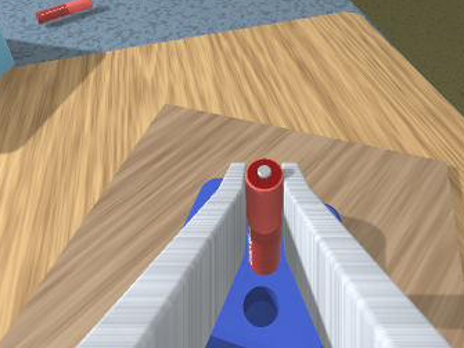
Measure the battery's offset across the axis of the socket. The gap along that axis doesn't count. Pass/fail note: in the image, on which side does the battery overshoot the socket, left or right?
Right
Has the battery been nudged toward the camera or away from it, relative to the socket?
Away from it
